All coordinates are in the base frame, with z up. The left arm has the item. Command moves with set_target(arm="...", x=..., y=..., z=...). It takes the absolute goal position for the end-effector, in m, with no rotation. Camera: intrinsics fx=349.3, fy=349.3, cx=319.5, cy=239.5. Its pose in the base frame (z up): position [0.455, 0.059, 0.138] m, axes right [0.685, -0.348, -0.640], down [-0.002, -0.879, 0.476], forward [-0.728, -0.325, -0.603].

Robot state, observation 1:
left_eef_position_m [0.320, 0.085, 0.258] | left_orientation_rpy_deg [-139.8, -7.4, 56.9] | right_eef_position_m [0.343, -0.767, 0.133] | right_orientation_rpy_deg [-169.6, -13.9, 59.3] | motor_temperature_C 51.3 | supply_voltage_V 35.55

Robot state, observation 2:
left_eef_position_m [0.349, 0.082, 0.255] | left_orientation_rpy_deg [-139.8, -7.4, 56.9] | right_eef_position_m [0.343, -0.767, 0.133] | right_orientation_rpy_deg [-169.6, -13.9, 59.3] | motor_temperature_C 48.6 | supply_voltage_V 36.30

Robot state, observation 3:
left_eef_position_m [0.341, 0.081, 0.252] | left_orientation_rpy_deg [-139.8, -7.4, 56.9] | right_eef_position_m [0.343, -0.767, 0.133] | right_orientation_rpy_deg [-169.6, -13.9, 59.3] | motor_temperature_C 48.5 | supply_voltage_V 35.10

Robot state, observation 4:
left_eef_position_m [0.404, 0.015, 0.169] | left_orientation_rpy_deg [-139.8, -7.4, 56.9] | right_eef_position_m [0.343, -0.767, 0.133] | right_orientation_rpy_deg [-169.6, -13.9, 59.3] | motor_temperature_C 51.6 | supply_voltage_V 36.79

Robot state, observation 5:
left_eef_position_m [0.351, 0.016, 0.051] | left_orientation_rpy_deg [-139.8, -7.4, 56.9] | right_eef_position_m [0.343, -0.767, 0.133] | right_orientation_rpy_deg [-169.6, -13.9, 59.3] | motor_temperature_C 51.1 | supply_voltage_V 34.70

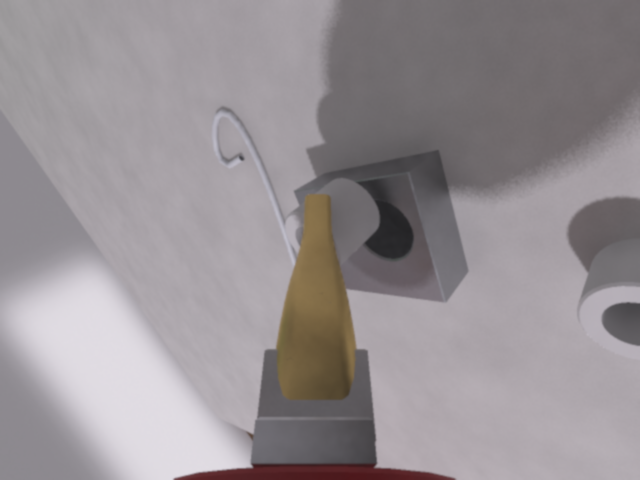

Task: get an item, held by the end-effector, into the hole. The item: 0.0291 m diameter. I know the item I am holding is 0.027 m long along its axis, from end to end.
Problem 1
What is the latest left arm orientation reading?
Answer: [-139.8, -7.4, 56.9]
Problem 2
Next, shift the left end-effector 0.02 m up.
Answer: set_target(arm="left", x=0.351, y=0.016, z=0.071)
